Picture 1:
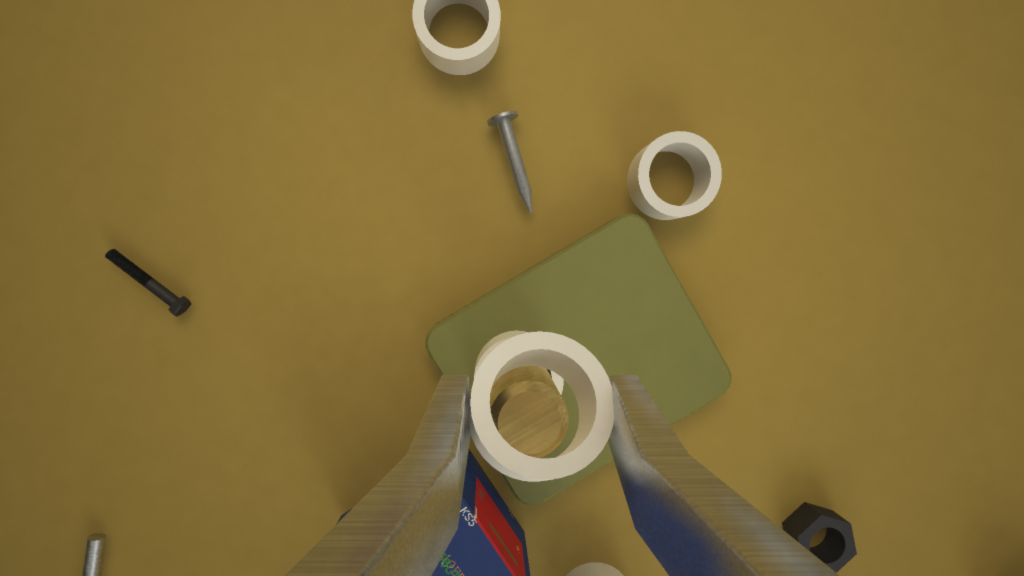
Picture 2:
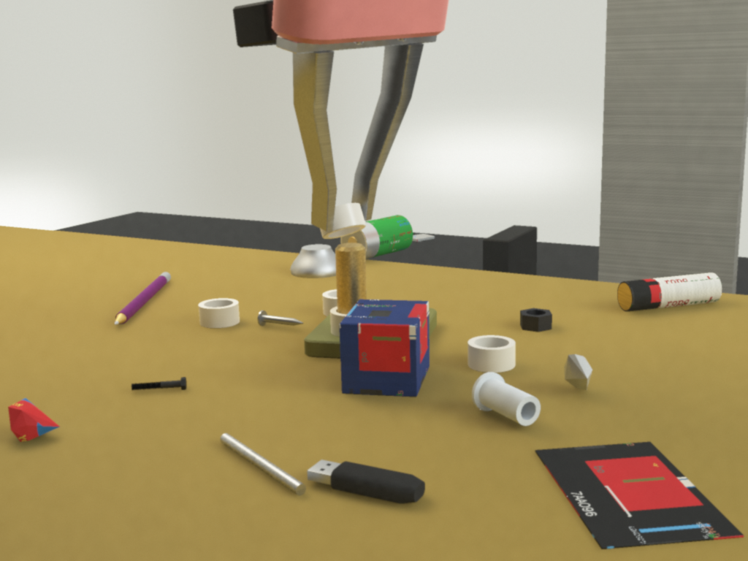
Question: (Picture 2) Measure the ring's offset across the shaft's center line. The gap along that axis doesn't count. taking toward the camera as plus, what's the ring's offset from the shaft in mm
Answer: -3 mm
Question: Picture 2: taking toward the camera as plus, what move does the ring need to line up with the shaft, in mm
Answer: +3 mm
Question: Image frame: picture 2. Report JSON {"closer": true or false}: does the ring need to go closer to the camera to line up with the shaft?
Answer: {"closer": true}
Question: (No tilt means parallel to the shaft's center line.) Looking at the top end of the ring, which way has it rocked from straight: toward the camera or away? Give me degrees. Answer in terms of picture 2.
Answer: Away from the camera, 21°
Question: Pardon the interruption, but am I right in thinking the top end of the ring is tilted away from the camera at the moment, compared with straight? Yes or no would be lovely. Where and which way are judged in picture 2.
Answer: Yes
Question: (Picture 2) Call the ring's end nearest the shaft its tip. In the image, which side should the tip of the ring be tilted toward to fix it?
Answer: Left
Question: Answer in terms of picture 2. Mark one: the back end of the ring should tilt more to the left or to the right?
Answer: right
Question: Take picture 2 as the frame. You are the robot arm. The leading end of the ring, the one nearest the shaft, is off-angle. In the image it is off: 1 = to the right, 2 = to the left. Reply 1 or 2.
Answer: 1
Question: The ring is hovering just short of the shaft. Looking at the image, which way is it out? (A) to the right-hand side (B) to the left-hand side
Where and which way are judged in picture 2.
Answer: B
